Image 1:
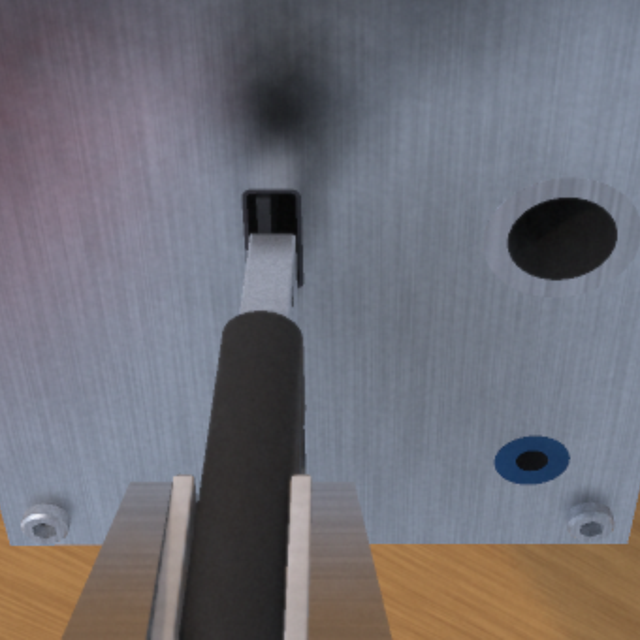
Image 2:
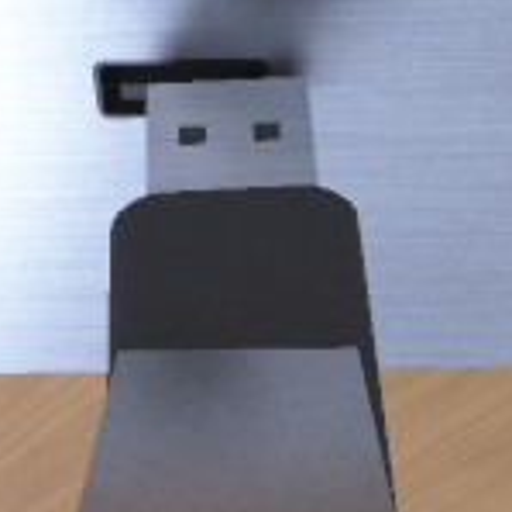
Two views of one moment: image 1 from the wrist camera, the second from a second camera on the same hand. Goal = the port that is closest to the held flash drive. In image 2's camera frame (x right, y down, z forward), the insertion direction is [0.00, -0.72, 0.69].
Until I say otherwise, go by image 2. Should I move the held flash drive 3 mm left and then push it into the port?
Not yet. Swing the held flash drive's tail end 3° left, pivoting on its leading end. Then make that move, and push it straight in.
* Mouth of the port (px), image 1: [273, 240]
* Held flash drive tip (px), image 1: [274, 275]
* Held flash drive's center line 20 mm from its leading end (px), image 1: [257, 441]
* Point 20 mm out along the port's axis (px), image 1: [262, 395]
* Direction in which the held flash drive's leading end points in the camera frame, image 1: [0.03, -0.61, 0.80]
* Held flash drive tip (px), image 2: [227, 100]
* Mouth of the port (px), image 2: [182, 88]
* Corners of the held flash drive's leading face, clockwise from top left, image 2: [145, 82], [307, 74], [307, 117], [149, 125]
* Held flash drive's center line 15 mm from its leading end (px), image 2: [236, 255]
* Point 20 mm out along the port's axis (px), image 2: [172, 294]
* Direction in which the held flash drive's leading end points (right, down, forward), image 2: [-0.05, -0.74, 0.67]
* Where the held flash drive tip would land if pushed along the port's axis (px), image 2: [227, 87]
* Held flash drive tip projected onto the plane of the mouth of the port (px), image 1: [275, 265]
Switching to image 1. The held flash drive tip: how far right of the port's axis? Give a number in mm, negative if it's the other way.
0
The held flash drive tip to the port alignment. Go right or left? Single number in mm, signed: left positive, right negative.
0
